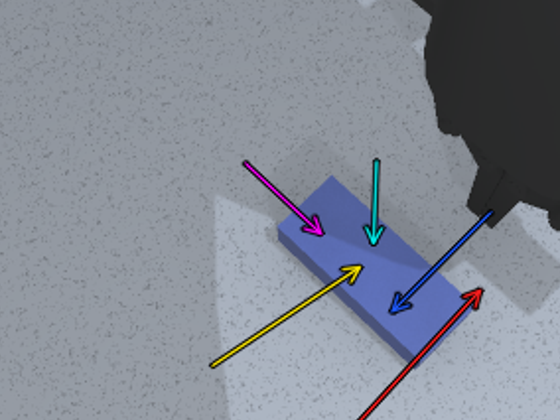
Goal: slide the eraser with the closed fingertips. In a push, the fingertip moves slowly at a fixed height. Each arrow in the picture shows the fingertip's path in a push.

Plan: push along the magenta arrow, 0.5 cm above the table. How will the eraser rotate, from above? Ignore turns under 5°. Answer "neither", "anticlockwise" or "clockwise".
neither
